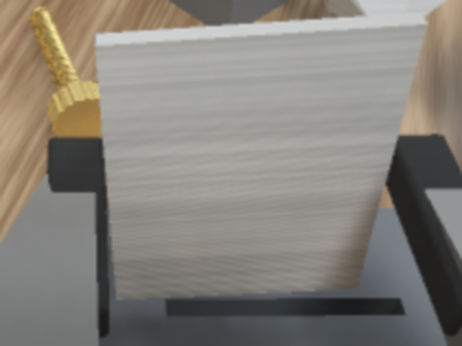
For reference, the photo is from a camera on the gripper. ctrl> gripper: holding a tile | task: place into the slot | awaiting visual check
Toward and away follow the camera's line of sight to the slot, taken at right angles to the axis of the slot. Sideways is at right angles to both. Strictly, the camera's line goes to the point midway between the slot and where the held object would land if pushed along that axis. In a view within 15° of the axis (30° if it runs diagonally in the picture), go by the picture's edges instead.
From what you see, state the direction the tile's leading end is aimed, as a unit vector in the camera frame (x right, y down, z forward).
[0.08, 0.78, 0.62]
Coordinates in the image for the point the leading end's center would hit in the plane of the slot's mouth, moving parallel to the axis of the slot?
(230, 302)
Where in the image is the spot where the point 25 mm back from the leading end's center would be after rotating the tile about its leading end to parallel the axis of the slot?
(253, 217)
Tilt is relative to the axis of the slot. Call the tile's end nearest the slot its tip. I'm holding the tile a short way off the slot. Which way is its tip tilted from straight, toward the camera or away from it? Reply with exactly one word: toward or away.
toward
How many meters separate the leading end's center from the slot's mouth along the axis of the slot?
0.0055 m
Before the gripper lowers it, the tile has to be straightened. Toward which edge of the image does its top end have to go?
Right
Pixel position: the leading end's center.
(234, 288)
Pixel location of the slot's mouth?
(284, 307)
